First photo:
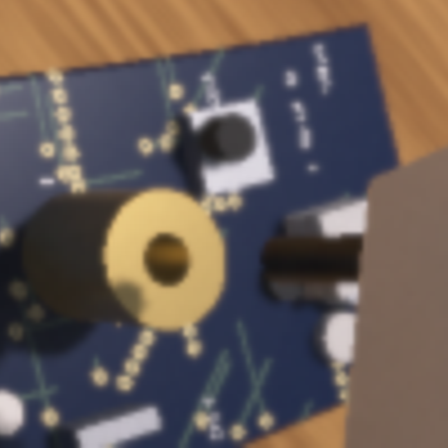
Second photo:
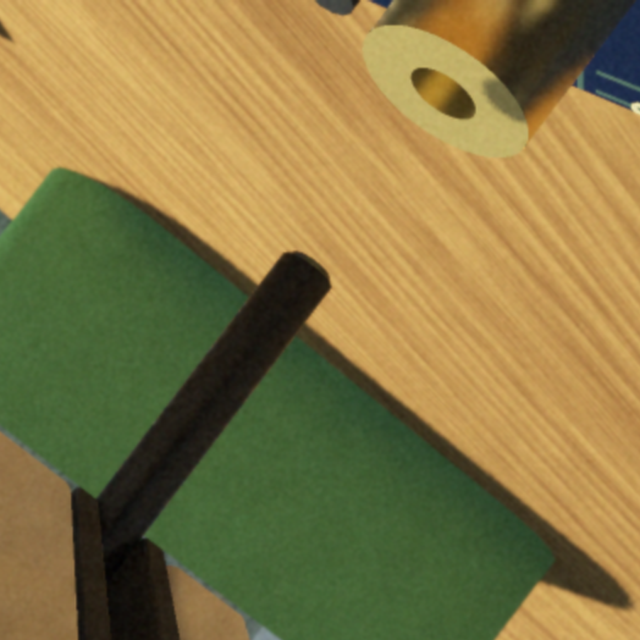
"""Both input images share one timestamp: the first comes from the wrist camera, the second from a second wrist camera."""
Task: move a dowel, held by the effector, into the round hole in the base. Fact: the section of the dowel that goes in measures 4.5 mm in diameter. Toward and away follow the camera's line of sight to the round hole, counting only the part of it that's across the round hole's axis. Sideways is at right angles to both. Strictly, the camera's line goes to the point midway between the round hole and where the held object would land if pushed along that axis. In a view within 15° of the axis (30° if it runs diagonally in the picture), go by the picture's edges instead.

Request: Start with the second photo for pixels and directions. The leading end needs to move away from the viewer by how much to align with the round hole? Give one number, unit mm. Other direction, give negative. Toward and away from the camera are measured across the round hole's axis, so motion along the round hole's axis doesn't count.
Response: 0
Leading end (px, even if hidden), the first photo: (275, 259)
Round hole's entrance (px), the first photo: (167, 259)
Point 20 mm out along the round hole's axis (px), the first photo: (303, 261)
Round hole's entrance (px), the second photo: (442, 93)
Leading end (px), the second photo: (311, 264)
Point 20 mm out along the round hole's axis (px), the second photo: (281, 305)
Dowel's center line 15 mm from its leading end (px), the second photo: (190, 423)
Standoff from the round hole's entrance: 16 mm
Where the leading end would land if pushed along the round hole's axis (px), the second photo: (441, 94)
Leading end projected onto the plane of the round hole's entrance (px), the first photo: (167, 257)
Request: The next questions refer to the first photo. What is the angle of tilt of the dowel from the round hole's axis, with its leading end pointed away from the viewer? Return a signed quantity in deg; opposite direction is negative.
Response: 0
